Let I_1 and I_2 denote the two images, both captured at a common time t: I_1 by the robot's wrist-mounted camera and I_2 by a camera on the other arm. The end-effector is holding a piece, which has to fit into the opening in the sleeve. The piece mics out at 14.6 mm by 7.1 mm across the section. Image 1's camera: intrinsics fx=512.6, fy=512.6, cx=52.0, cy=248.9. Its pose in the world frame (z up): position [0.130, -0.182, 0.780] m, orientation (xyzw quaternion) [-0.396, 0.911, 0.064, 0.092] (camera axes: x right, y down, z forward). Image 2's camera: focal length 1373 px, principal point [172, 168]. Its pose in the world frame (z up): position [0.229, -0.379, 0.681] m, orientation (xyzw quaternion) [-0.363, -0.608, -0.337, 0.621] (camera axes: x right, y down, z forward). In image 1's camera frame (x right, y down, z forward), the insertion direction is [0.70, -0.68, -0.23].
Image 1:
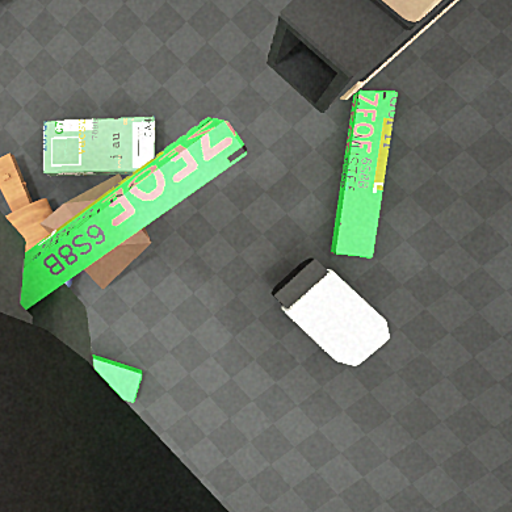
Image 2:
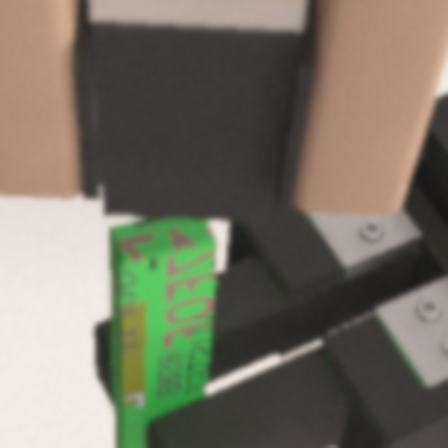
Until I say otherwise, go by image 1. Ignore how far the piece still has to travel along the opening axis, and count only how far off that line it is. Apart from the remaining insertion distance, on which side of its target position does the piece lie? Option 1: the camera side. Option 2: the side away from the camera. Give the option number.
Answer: 2
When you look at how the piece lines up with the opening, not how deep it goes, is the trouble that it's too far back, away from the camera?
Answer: Yes
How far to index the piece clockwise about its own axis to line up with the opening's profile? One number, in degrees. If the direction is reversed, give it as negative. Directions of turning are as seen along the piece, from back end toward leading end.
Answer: -20.2
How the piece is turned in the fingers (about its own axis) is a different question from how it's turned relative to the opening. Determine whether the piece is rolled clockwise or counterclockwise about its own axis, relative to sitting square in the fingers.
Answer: Counterclockwise
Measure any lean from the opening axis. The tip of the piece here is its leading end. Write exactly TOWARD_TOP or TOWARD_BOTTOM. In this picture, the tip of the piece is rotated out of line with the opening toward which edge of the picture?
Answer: TOWARD_BOTTOM
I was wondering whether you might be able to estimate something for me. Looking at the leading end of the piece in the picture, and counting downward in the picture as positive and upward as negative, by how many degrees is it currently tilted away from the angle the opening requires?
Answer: +7.6°
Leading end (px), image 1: [228, 132]
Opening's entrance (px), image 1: [302, 69]
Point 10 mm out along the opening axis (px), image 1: [256, 112]
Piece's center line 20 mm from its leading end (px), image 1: [140, 196]
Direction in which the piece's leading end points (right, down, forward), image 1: [0.78, -0.57, -0.25]
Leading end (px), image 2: [162, 232]
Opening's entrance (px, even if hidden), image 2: [188, 173]
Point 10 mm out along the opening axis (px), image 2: [187, 209]
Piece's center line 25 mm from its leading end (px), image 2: [160, 324]
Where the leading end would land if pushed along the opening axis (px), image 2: [163, 179]
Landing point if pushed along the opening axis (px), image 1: [294, 71]
